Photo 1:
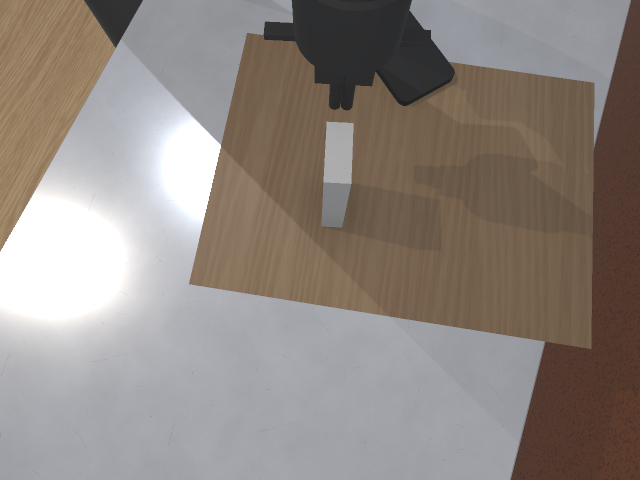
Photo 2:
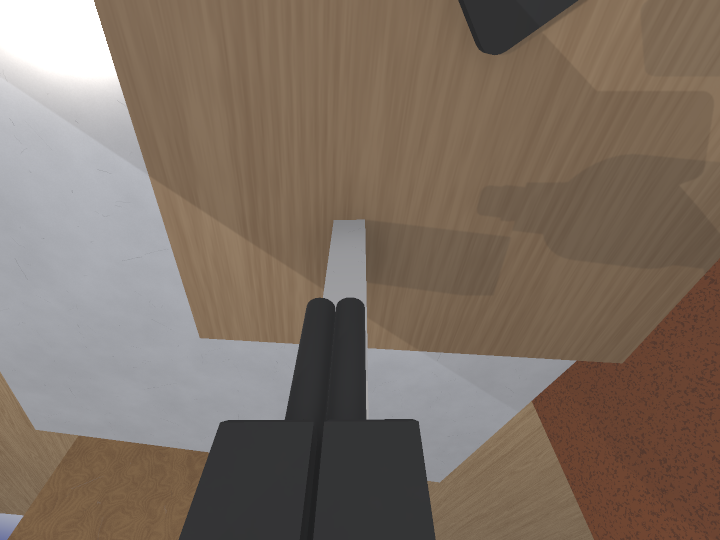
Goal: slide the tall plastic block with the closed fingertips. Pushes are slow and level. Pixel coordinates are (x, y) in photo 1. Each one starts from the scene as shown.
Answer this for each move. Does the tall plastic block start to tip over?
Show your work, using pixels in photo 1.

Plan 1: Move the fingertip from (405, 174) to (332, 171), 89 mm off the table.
Center of mass: (335, 181)
The push is 89 mm up, and the edge of the base is 11 mm past the center of mass.
Tipping takes table friction over about 0.1, and most tables have more.
Answer: Yes.

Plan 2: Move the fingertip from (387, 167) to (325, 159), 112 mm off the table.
Center of mass: (335, 181)
The push is 112 mm up, and the edge of the base is 11 mm past the center of mass.
Tipping takes table friction over about 0.1, and most tables have more.
Answer: Yes.
